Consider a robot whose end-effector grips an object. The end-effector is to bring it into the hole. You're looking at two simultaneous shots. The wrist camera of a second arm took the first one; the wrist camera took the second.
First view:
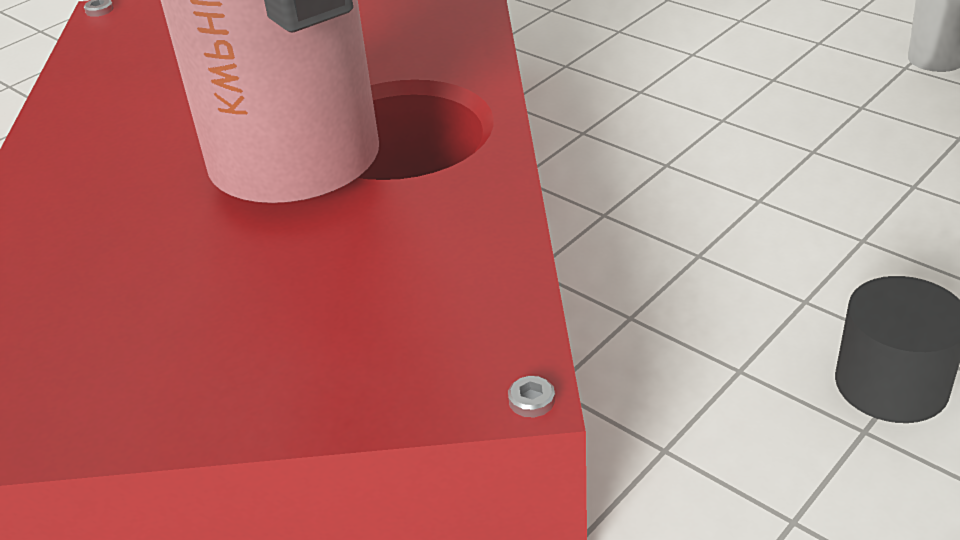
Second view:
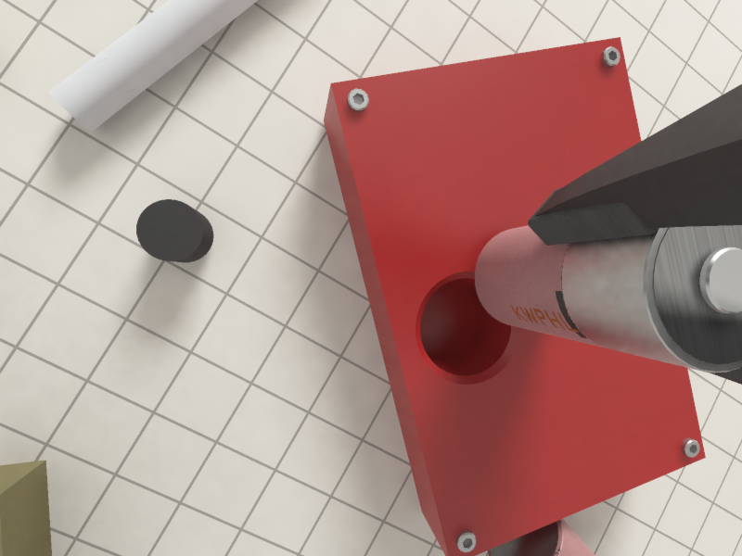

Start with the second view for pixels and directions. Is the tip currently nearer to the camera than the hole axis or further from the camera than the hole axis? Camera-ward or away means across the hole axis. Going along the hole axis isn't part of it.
Further
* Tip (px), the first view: [293, 154]
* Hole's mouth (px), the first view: [399, 126]
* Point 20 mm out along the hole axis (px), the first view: [383, 10]
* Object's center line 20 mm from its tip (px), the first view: [268, 33]
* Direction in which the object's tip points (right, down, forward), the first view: [0.07, 0.77, 0.63]
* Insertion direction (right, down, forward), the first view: [0.07, 0.77, 0.63]
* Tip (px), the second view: [519, 277]
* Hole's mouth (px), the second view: [469, 327]
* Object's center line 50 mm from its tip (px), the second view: [724, 280]
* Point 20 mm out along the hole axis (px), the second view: [511, 340]
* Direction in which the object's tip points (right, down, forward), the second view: [-0.20, -0.01, 0.98]
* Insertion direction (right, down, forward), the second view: [-0.20, -0.01, 0.98]
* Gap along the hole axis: 0.27 cm
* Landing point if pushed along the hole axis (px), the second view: [513, 277]
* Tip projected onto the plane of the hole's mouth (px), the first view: [297, 169]
